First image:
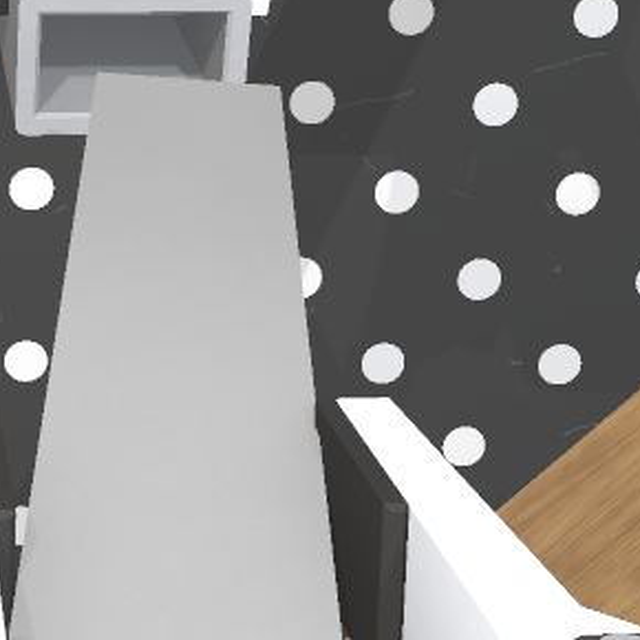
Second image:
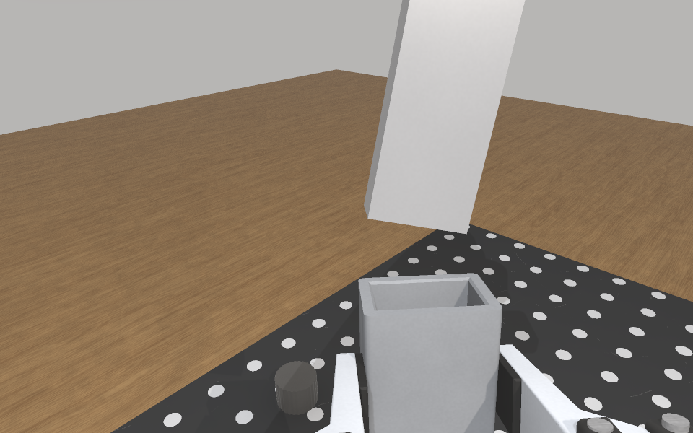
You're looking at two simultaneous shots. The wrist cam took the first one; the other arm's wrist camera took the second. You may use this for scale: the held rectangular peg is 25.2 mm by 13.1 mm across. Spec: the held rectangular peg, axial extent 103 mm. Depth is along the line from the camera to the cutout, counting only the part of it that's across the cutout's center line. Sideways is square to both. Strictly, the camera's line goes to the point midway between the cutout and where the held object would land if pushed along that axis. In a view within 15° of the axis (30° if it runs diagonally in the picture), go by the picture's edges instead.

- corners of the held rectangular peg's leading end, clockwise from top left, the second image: (363, 205), (453, 219), (466, 234), (367, 218)
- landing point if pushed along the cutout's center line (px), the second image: (412, 295)
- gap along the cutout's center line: 2.2 cm
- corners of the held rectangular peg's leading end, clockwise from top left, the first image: (97, 71), (280, 85), (271, 170), (92, 154)
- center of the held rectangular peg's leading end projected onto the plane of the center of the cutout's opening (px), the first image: (157, 58)
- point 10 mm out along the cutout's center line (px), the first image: (143, 93)
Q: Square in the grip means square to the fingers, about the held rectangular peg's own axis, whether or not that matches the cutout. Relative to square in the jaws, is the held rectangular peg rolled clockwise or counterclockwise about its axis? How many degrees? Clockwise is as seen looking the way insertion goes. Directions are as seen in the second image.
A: 0°
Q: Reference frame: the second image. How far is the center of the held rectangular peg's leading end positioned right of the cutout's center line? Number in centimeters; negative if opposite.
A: -0.4
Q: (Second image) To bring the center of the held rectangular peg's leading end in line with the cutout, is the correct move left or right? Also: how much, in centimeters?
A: right, 0.4 cm
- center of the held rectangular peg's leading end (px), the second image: (413, 219)
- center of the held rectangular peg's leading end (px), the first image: (184, 121)
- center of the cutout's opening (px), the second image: (425, 292)
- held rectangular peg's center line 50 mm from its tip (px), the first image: (179, 326)
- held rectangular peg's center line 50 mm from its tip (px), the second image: (457, 15)
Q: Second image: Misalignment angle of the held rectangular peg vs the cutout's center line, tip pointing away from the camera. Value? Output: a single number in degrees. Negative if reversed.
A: -3
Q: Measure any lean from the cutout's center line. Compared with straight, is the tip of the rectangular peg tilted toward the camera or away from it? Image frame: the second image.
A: The tip is tilted 3° toward the camera.
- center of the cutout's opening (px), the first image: (132, 65)
